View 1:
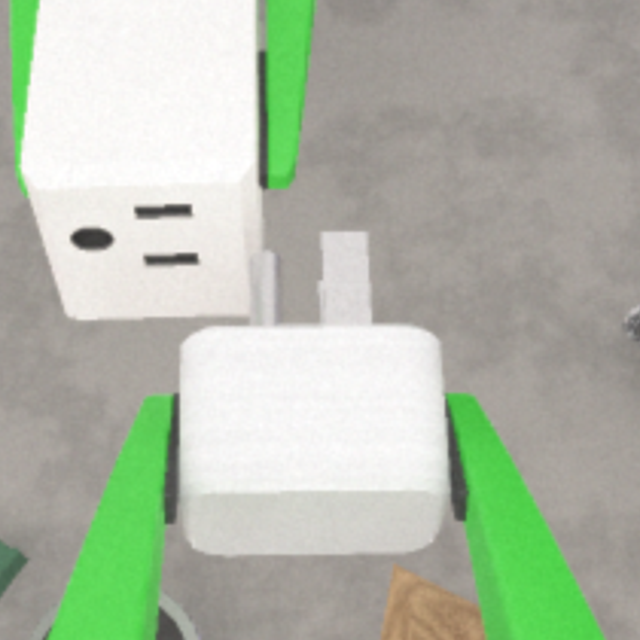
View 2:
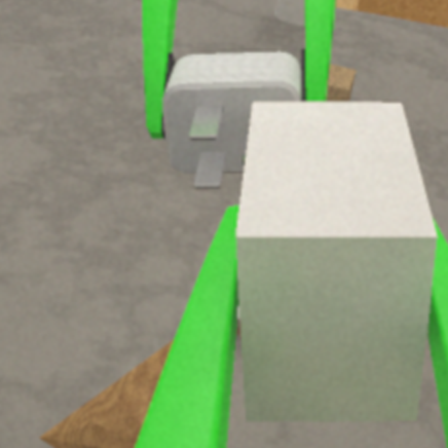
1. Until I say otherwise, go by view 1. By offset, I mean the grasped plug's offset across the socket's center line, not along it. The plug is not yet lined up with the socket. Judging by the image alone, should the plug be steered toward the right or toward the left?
Toward the left
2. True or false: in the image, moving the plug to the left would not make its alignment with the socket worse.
True
